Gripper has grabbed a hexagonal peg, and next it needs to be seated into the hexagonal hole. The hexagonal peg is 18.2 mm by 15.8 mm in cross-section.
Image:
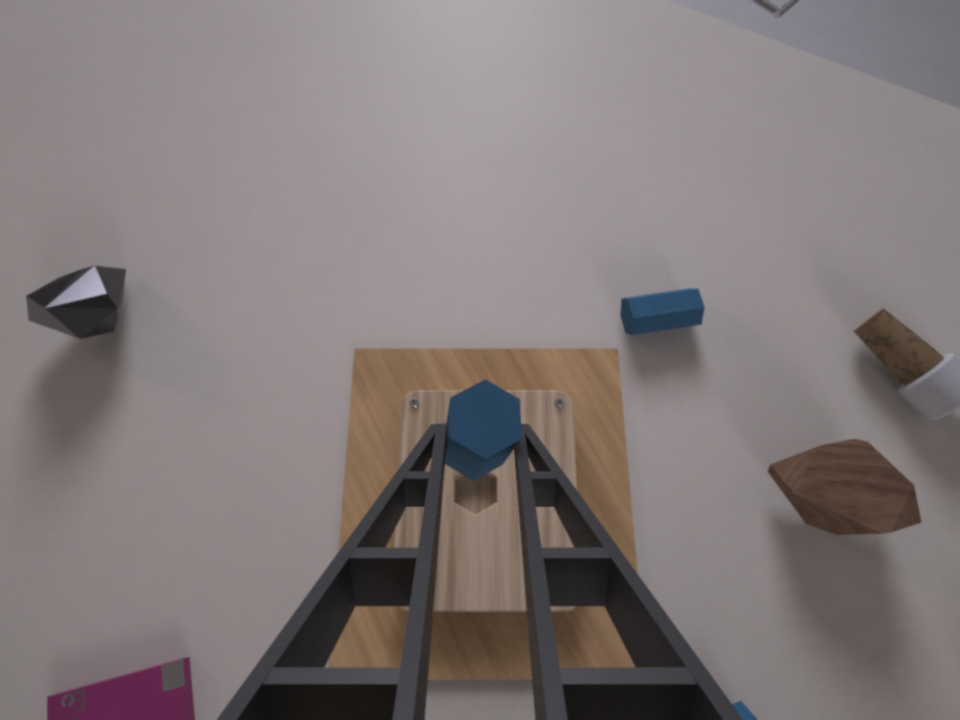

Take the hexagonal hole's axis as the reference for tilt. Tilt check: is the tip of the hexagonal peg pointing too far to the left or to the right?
left
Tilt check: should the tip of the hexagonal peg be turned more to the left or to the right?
right
